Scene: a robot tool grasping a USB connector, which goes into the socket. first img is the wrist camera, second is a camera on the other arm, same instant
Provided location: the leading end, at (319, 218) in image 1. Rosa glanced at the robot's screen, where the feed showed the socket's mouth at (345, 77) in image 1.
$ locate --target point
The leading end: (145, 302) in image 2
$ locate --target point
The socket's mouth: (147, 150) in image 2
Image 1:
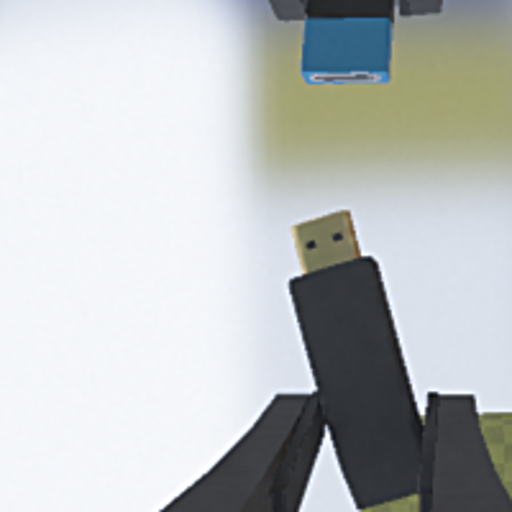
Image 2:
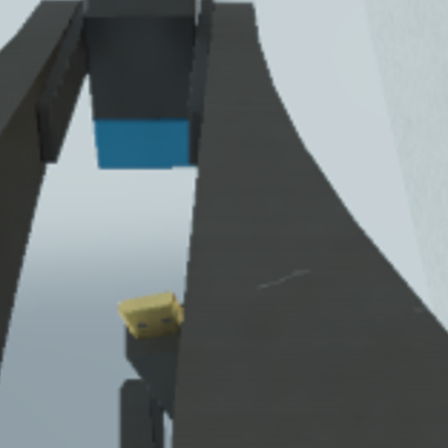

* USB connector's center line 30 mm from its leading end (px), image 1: (379, 437)
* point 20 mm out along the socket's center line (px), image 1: (338, 214)
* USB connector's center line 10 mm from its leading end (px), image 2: (169, 340)
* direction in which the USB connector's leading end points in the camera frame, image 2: [-0.15, -0.73, -0.66]
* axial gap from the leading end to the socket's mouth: 21.4 mm
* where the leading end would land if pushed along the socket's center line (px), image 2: (135, 197)
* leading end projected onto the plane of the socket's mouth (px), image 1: (328, 62)
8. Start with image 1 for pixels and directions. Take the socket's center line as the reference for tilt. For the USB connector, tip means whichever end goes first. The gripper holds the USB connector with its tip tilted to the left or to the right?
The tip is tilted to the left.
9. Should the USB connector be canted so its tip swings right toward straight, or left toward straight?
Right
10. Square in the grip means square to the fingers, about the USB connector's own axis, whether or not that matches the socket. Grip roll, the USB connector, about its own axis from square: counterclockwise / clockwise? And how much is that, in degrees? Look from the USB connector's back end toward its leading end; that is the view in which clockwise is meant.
counterclockwise, 0.1°
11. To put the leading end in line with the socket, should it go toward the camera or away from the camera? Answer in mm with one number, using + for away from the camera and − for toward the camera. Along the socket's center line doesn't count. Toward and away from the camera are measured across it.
7.5
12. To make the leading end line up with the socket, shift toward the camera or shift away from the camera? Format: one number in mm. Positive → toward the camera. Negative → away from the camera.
-7.5
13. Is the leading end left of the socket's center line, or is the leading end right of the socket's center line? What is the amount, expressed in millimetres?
left, 2.5 mm
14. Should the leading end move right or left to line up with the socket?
right
